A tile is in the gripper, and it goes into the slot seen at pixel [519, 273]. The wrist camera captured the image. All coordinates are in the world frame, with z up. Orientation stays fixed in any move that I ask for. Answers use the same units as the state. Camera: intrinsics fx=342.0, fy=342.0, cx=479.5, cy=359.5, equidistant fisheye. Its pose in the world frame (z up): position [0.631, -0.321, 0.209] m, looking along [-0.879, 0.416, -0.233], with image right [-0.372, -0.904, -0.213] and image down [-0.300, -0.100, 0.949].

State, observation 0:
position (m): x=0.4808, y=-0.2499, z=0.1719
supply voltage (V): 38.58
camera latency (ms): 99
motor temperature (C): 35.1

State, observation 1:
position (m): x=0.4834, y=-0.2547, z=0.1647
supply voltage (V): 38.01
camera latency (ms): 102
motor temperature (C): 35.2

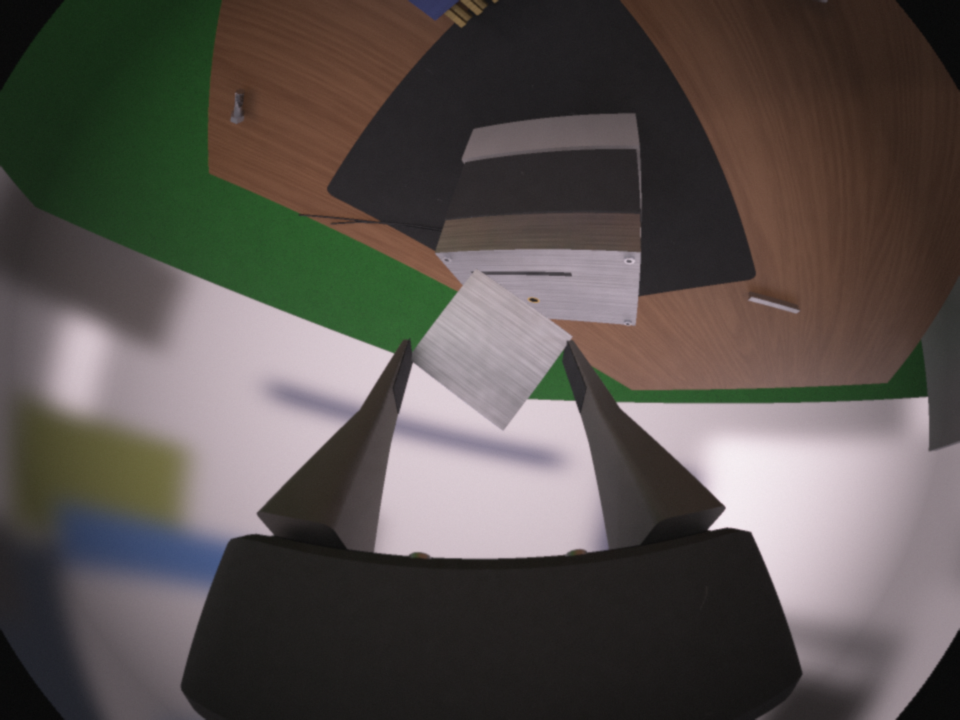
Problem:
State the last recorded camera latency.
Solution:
102 ms
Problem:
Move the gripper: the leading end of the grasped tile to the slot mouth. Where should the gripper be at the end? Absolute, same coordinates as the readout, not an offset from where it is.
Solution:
x=0.4699, y=-0.2440, z=0.1401
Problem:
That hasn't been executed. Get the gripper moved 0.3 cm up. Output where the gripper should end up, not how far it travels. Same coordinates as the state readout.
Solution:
x=0.4834, y=-0.2547, z=0.1677
